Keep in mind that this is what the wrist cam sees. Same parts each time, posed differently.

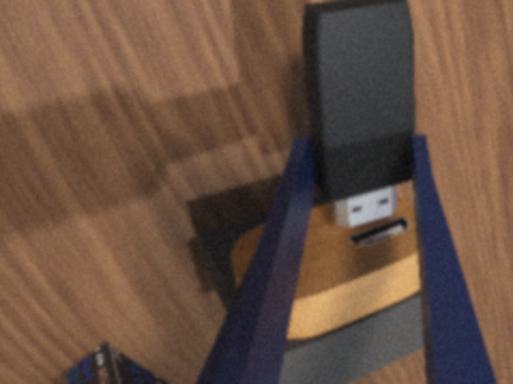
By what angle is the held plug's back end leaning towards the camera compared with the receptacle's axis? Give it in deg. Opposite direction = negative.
0.0
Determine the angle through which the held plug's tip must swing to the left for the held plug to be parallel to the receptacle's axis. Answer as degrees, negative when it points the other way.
0.0
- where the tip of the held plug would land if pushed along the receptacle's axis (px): (368, 241)

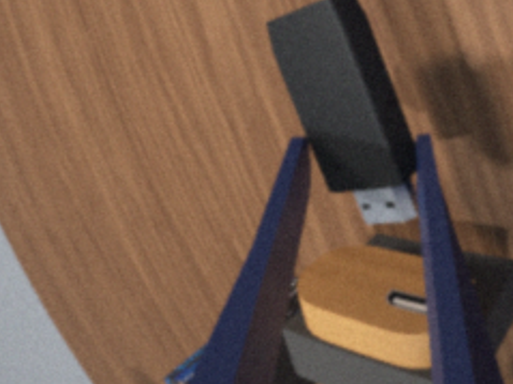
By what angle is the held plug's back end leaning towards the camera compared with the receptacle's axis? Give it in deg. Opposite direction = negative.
-9.3
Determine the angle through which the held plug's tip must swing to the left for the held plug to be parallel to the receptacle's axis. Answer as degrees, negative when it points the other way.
+12.2
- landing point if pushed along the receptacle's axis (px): (405, 312)

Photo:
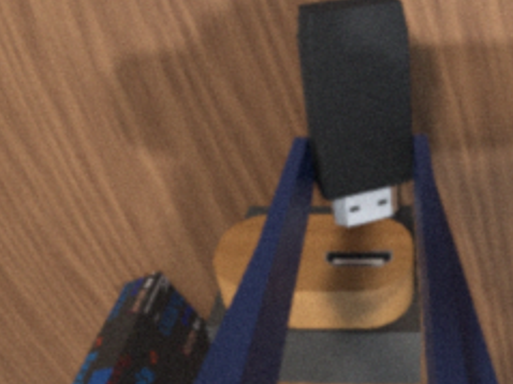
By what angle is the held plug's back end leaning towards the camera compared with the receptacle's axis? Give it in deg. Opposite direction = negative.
-0.2
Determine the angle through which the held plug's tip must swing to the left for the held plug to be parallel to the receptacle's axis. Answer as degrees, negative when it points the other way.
+1.4
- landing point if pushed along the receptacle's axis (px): (368, 254)
